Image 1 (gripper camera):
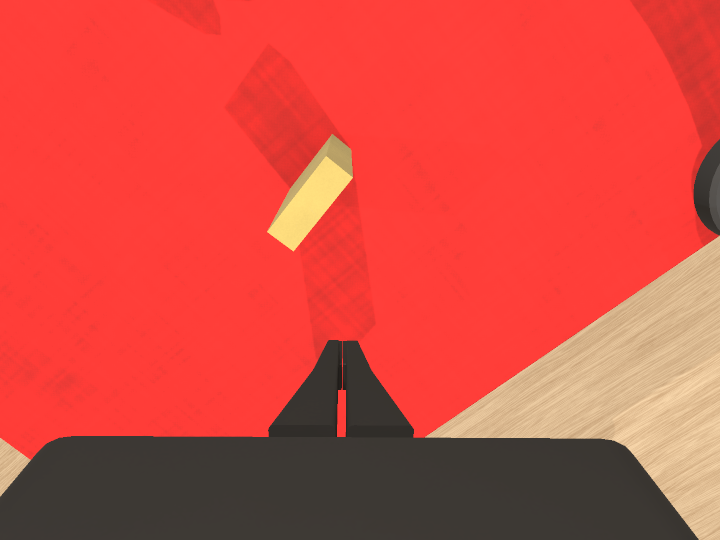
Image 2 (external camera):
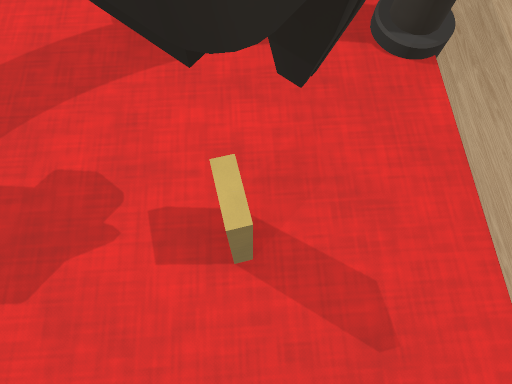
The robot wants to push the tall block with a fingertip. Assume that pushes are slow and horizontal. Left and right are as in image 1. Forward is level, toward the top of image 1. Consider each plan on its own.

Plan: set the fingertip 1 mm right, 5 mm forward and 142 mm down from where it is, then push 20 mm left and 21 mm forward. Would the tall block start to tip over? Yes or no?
Yes

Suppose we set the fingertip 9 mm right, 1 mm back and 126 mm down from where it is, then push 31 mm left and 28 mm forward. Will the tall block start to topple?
Yes

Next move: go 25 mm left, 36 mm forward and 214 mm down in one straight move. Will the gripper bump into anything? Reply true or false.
true
